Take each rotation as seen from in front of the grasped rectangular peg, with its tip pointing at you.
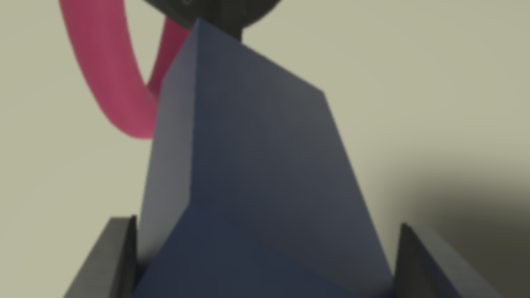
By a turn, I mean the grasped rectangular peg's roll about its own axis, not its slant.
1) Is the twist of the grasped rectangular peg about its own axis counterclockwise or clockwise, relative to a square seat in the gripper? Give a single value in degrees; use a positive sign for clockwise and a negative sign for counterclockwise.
-29
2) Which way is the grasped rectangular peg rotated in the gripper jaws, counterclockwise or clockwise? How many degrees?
counterclockwise, 29°
